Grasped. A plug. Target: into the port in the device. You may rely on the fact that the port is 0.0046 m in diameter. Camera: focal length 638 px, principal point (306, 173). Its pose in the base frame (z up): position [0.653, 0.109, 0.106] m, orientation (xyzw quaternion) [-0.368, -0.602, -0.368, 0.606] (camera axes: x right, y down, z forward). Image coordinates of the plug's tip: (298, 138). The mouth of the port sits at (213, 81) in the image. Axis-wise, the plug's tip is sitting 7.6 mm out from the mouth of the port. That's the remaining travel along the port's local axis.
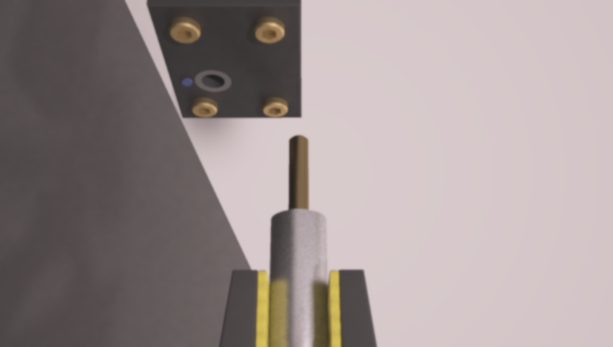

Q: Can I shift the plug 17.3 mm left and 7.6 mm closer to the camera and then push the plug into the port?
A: Yes. It's already straight, so go ahead.
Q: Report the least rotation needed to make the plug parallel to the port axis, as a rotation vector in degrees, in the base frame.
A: [0, 0, 0]
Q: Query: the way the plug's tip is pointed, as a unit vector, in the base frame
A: [-1.00, 0.00, 0.00]
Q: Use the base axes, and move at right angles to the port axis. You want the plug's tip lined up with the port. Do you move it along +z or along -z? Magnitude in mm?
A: 16.6 mm -z
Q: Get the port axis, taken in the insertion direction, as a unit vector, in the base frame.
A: [-1.00, 0.00, 0.00]
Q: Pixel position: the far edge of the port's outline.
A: (213, 87)
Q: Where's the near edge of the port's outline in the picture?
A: (212, 74)
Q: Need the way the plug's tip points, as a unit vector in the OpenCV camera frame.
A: [0.00, -0.89, 0.46]
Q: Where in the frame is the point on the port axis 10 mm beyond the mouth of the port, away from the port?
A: (209, 124)
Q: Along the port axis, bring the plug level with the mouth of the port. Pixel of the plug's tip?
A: (298, 106)
